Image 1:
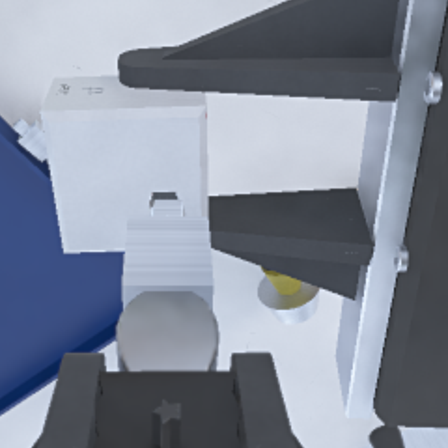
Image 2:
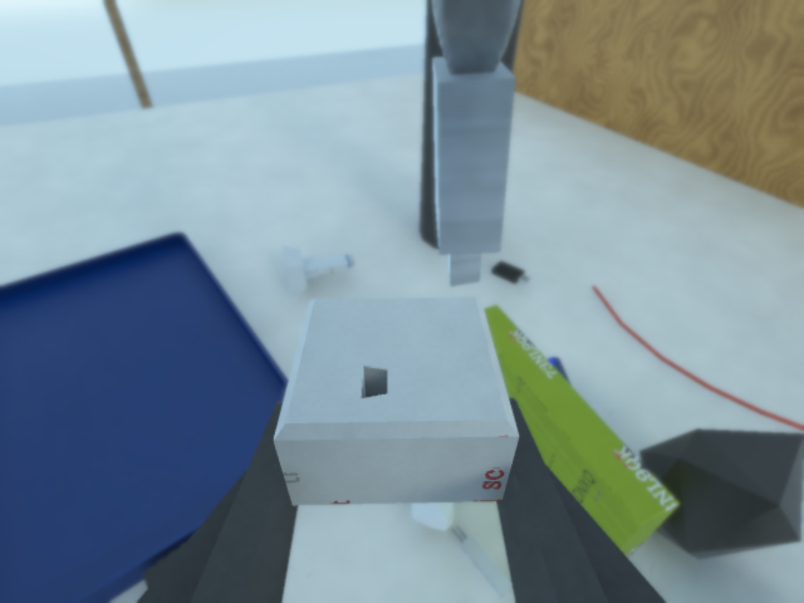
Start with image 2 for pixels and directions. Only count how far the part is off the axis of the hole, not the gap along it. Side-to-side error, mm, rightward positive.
9.8 mm

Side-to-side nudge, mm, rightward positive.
-9.8 mm

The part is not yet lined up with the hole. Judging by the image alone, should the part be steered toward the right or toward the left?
Toward the left

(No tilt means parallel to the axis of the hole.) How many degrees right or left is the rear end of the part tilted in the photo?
4° left.

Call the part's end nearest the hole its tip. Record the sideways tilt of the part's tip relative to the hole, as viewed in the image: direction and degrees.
Right, 4°

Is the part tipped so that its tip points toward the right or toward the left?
Its tip points toward the right.

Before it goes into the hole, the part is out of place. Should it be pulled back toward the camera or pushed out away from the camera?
Pushed out

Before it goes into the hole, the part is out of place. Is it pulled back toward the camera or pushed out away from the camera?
Pulled back
